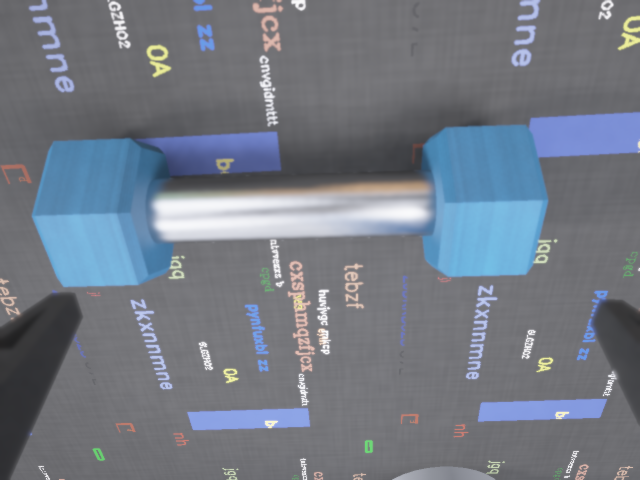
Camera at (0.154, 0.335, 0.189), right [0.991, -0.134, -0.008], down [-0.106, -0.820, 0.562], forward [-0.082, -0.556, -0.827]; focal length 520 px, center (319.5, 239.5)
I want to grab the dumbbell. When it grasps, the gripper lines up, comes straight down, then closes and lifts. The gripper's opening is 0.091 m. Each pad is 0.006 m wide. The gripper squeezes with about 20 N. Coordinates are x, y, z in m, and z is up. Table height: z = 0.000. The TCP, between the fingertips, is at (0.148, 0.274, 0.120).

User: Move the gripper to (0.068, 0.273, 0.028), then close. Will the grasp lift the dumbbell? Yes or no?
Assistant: No

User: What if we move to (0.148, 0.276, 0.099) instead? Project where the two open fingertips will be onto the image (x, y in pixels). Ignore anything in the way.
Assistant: (113, 229) and (553, 234)

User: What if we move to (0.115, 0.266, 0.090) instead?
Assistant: (7, 259) and (390, 264)
